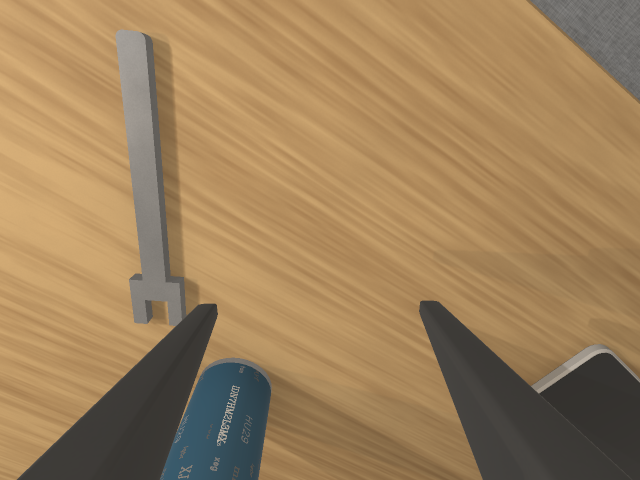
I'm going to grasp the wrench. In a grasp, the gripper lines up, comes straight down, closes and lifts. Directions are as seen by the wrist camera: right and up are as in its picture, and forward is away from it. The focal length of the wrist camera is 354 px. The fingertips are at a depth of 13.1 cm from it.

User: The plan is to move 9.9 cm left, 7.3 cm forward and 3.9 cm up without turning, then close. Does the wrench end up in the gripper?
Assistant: Yes

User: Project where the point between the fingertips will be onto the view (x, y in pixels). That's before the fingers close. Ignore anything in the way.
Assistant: [147, 215]

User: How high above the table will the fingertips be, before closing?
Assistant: 0.4 cm

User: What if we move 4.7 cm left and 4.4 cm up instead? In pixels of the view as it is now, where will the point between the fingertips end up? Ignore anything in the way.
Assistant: [192, 188]

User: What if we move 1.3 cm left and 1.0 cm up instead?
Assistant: [283, 281]

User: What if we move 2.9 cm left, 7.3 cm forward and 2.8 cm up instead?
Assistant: [268, 234]

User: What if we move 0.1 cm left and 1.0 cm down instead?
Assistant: [314, 333]
